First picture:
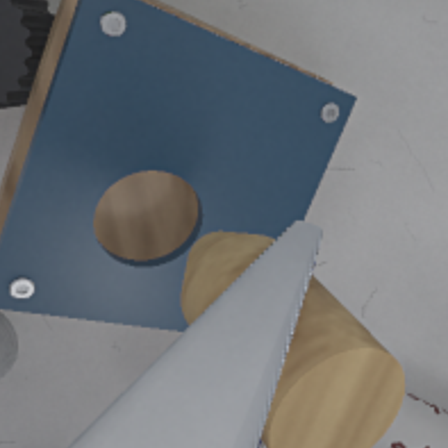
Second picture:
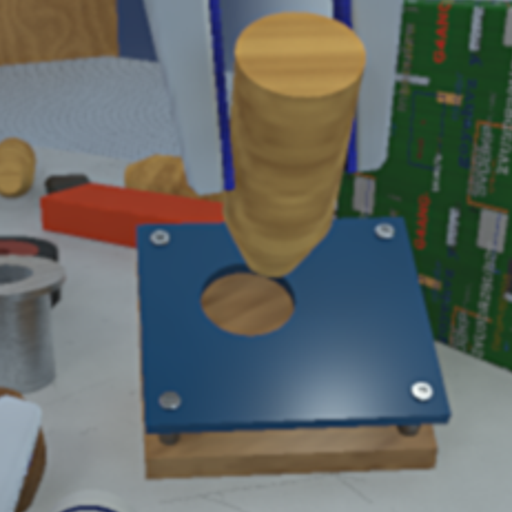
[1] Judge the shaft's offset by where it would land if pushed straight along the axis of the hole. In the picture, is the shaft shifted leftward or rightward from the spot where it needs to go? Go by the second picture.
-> It's shifted rightward.
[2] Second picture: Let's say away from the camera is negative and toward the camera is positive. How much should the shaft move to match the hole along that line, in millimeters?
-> -5.9 mm
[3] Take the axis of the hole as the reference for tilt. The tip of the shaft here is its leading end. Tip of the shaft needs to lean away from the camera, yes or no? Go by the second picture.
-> No
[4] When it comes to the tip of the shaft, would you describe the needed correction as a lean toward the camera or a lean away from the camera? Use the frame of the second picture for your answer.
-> Toward
